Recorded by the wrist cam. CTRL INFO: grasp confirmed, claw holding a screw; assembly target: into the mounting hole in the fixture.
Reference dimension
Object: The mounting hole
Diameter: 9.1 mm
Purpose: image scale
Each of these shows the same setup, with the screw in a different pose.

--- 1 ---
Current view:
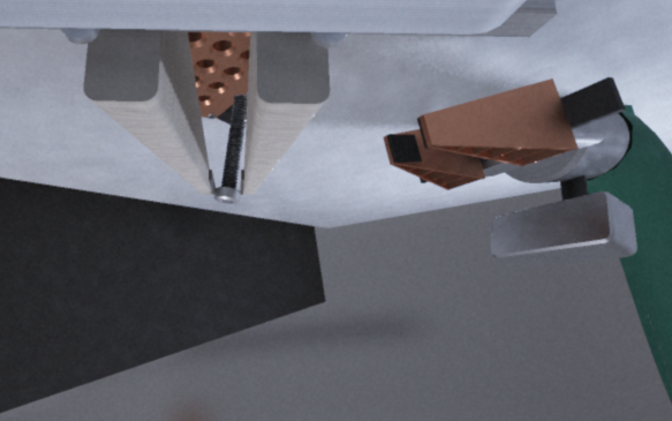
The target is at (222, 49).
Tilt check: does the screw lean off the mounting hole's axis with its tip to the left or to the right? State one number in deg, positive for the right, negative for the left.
14

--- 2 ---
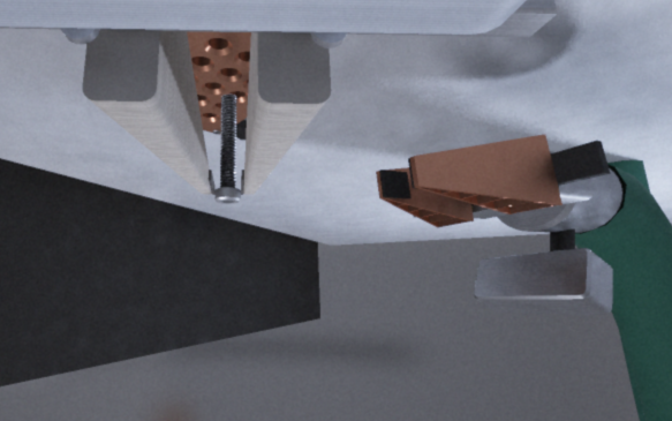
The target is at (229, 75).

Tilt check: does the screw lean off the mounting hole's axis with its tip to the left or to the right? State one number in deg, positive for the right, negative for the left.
0

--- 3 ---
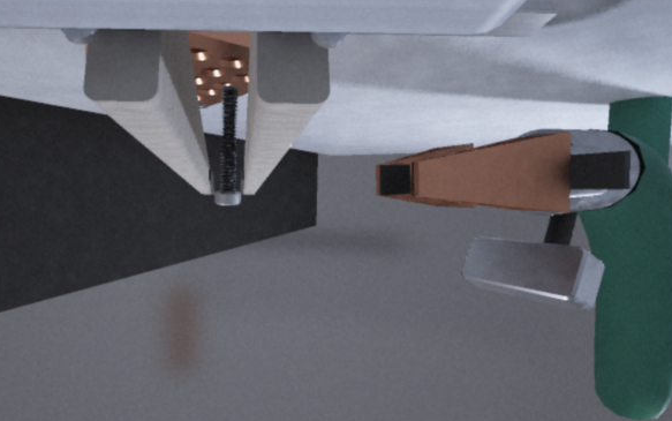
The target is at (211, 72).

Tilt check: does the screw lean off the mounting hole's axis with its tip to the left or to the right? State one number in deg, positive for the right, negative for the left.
1

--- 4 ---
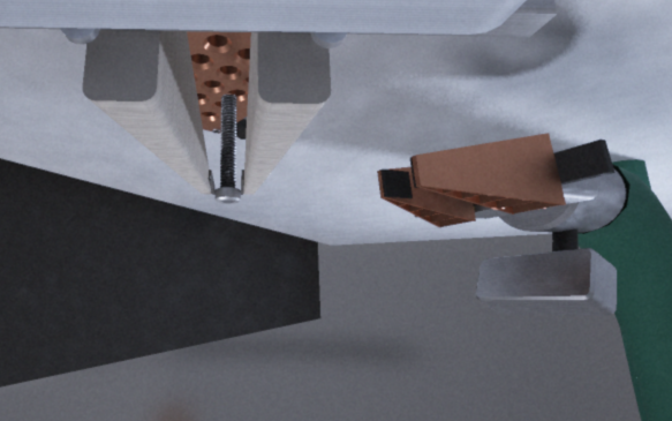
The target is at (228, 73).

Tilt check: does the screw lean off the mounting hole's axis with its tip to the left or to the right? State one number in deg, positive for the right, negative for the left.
0

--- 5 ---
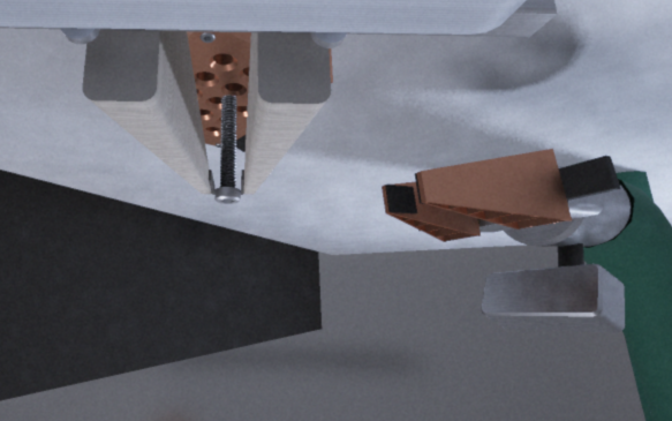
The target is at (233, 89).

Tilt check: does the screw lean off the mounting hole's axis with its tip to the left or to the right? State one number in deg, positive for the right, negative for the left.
0

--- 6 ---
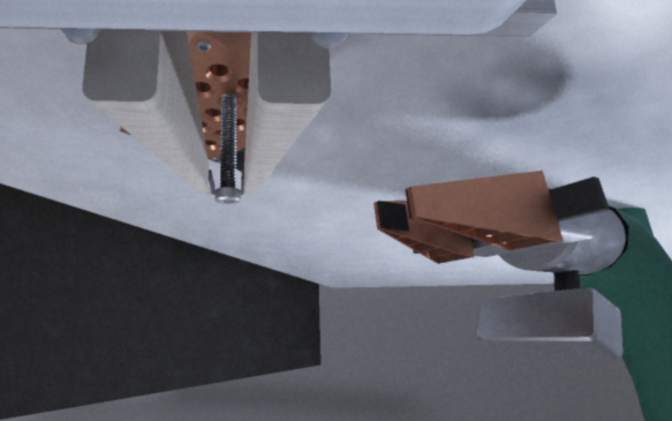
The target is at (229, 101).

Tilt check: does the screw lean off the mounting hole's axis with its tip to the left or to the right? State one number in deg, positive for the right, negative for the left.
-2

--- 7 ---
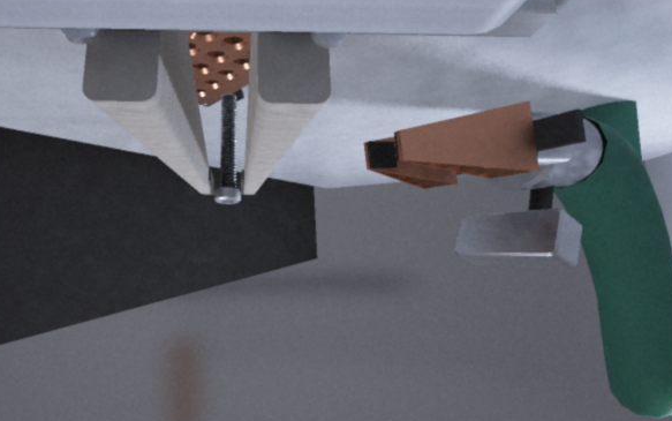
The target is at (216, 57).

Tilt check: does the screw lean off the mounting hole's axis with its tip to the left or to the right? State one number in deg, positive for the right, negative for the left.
3
